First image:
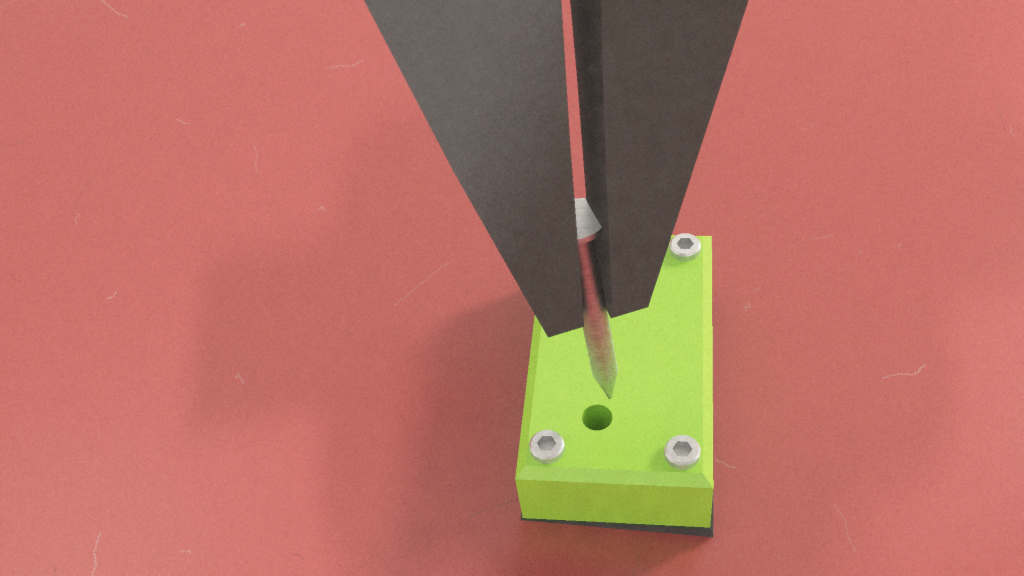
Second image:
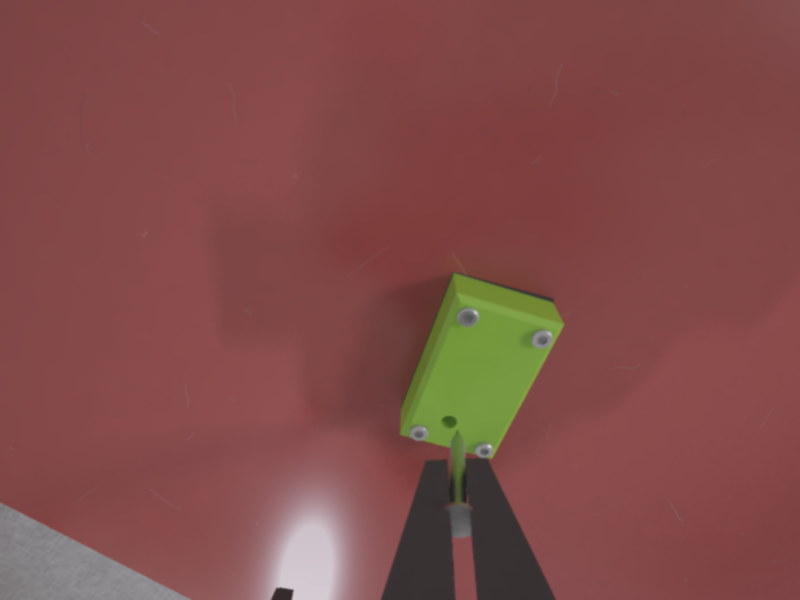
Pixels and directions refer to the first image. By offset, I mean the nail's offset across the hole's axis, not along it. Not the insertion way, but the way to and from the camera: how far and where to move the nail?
1.0 mm closer to the camera

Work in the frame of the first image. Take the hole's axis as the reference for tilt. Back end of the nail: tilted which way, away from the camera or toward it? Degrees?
Away from the camera, 8.7°

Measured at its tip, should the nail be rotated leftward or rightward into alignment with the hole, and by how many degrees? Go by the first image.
Leftward, 5.1°

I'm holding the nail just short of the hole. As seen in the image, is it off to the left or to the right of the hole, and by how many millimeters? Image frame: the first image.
To the right, 2.6 mm

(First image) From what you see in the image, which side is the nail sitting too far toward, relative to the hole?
The right
